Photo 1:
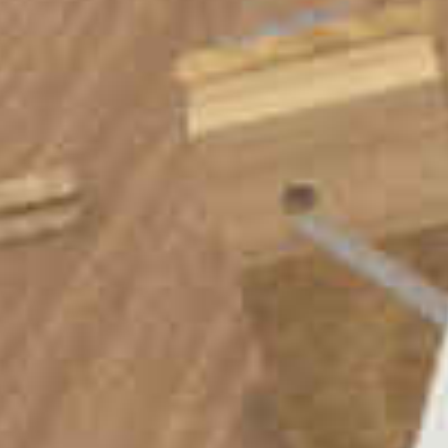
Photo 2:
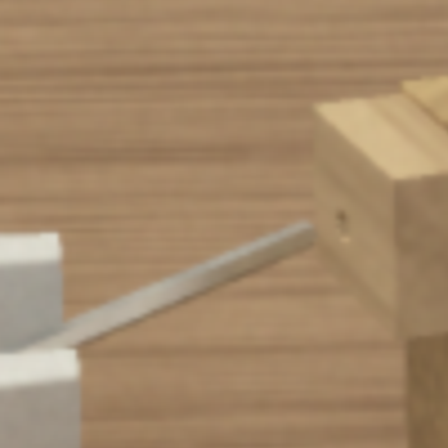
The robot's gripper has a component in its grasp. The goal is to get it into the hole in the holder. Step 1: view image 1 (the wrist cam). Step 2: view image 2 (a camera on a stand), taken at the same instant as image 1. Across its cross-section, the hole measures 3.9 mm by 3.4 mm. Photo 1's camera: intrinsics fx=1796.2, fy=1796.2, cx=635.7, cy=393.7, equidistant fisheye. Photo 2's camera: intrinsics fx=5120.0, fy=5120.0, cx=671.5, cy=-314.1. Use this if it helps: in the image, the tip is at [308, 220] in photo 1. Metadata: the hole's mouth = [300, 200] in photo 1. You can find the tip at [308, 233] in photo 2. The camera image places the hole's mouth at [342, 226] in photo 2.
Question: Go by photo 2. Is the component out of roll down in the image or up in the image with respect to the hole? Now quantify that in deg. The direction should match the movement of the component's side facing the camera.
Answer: Hard to tell from this view: probably between 10° up and 26° down. I'd look again from closer, or from another side.
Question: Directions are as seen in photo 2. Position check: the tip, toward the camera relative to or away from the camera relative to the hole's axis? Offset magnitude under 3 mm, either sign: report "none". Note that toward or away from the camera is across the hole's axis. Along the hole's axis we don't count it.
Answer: none
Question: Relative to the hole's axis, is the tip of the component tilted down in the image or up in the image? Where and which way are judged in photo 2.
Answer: up
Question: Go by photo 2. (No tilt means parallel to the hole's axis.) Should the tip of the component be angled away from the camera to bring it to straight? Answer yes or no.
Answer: no
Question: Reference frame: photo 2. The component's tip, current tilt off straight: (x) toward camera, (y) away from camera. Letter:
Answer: y
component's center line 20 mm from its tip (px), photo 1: [418, 294]
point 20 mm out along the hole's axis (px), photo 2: [168, 251]
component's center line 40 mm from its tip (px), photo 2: [52, 344]
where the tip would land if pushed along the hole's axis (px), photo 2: [344, 228]
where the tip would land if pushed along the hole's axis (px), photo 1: [306, 199]
